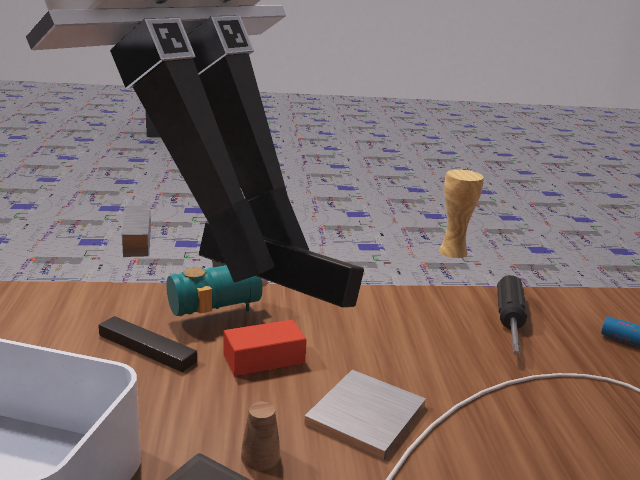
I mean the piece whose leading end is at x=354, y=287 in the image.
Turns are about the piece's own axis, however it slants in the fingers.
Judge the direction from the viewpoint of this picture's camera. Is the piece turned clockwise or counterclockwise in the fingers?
Clockwise
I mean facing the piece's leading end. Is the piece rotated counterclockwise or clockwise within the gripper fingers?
Clockwise
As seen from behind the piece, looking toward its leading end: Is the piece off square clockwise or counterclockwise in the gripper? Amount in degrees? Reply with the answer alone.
Counterclockwise, 20.0°
